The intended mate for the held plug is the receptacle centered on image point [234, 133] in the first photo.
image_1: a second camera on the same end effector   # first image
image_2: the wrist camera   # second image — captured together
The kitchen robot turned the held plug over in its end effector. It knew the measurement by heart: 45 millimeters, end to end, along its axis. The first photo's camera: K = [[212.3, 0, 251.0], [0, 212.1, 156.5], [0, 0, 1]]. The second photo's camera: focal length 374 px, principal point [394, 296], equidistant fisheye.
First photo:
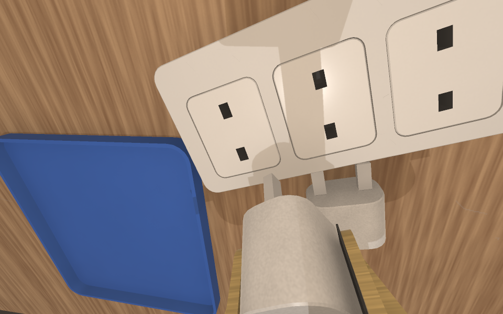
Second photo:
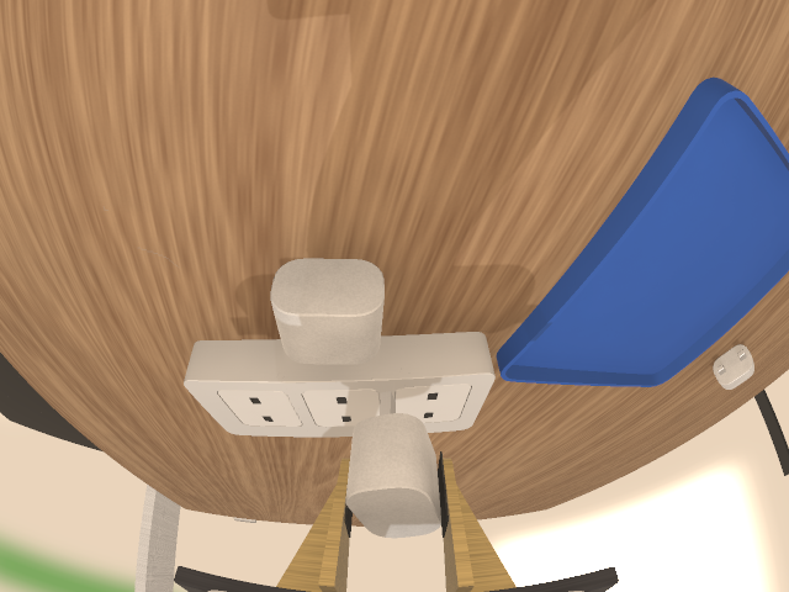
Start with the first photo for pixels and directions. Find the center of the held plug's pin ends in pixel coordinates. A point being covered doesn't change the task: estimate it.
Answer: [286, 192]
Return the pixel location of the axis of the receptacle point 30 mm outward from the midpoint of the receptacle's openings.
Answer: [212, 161]
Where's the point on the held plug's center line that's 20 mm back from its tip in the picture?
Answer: [292, 236]
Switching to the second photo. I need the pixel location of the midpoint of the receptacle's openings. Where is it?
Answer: [430, 406]
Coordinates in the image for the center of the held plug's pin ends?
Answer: [396, 415]
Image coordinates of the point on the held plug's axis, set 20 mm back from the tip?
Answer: [396, 455]
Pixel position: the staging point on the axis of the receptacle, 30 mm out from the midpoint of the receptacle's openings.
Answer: [437, 465]
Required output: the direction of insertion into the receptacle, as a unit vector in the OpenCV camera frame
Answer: [-0.06, -0.75, 0.66]
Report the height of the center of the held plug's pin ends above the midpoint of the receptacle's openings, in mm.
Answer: 15.2
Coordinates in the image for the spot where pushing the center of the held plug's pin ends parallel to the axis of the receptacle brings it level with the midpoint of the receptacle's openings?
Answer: [394, 381]
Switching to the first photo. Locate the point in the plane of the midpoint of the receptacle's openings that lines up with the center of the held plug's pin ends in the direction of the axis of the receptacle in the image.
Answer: [286, 174]
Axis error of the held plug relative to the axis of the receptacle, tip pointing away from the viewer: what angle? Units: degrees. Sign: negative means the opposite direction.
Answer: -13.6
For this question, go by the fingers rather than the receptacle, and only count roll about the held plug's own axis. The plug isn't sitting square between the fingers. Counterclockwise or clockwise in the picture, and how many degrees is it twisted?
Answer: Counterclockwise, 16.3°
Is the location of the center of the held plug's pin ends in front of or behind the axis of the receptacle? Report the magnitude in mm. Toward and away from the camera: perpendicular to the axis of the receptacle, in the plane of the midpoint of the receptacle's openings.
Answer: 12.5 mm behind
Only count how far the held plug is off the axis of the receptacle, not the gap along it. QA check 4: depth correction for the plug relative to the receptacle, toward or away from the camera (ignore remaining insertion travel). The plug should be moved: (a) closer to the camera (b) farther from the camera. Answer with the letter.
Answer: a
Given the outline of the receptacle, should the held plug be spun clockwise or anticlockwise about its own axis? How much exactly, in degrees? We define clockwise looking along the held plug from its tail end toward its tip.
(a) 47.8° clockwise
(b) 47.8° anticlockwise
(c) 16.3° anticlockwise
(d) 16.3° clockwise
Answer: d
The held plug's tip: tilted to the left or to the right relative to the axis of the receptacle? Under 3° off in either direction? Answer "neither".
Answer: Left
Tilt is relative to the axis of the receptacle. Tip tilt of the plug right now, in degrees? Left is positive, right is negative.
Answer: +13.4°
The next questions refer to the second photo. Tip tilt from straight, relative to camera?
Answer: 19.0° away from the camera.
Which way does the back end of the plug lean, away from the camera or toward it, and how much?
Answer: Toward the camera, 19.0 degrees.
